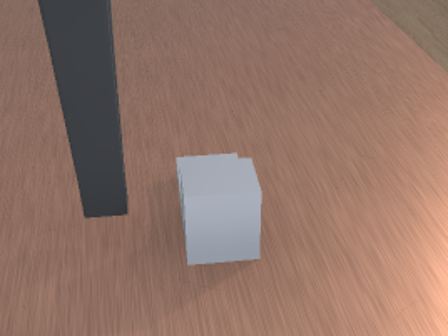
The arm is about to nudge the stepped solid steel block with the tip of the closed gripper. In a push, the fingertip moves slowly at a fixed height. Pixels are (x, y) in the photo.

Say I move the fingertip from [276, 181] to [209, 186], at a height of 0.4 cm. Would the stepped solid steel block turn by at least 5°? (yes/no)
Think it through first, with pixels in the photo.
In the photo, it goes mostly left.
The center of mass is at [216, 202]. Projected to the push's height, it's at [216, 218].
The push's line passes above the center of mass.
Pushing left, above the center of mass, turns it counterclockwise.
Answer: yes
